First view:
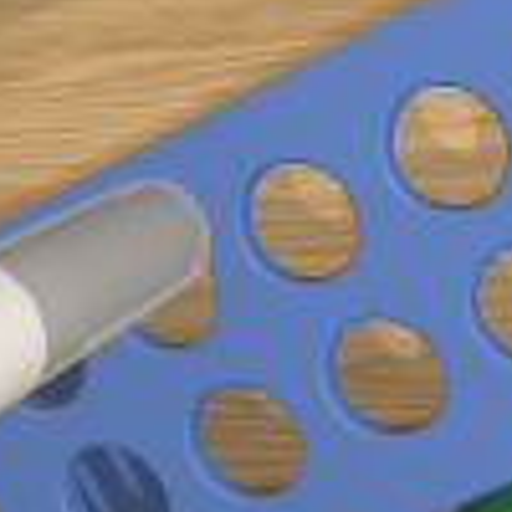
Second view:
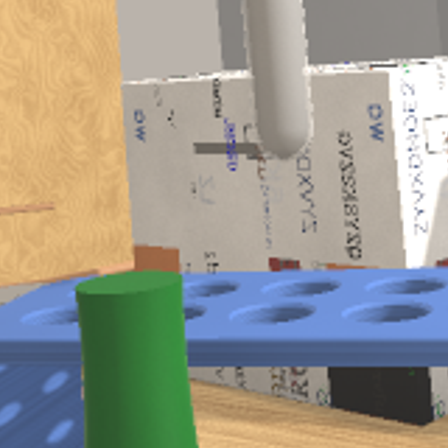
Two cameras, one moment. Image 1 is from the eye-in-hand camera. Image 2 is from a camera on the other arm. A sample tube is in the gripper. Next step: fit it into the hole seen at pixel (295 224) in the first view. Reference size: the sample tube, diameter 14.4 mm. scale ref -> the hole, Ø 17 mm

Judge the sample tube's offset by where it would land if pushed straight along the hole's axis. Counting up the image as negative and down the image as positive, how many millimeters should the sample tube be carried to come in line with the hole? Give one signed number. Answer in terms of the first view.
+5 mm

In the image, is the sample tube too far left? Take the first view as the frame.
Yes
